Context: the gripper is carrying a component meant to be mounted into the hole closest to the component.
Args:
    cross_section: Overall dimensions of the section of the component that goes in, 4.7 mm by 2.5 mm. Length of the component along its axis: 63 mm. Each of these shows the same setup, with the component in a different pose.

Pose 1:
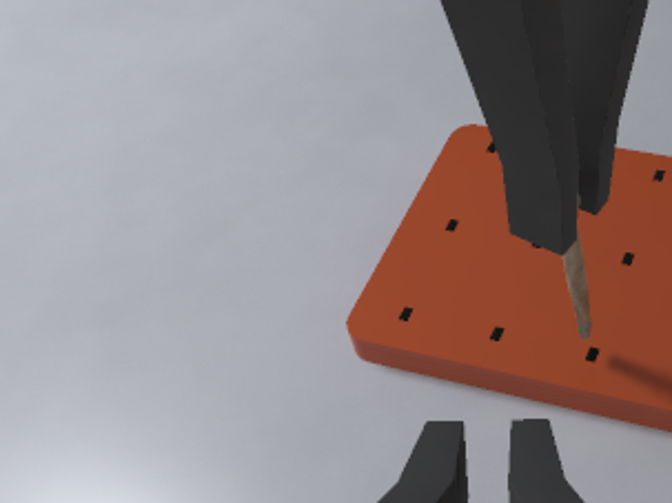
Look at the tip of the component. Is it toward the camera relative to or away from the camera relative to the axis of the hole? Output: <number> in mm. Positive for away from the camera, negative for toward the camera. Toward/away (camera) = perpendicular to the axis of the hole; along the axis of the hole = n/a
1
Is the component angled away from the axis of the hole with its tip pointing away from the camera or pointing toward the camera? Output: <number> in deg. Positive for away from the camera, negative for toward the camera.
3
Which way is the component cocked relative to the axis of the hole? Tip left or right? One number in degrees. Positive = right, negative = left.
6
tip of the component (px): (586,332)

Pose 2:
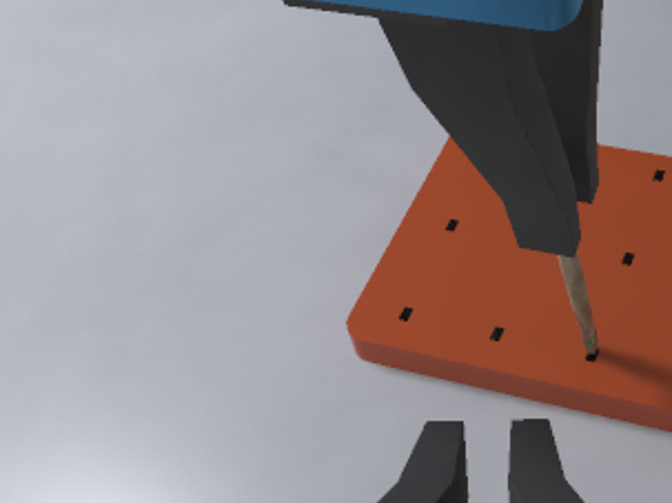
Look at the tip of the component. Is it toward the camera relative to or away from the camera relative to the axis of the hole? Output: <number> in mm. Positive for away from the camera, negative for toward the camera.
1
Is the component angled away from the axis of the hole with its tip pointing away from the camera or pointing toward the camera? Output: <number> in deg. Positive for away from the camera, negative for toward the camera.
-3
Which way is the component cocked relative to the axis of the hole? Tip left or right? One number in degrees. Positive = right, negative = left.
11
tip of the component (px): (592,347)
